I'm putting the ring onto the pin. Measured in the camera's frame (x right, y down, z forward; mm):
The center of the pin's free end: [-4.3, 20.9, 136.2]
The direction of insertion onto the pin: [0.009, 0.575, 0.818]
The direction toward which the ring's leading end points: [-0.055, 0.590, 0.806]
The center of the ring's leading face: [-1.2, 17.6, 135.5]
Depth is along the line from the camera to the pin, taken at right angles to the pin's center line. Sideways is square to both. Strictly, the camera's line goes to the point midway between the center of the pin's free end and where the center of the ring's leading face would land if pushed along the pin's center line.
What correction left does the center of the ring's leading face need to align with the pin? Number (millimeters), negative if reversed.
3.3
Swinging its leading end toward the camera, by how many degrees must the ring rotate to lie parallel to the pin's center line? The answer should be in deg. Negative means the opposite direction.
-0.9
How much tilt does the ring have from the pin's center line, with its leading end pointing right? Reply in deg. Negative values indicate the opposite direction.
-3.7
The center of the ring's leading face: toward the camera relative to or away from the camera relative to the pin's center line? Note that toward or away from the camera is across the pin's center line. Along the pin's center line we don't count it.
away
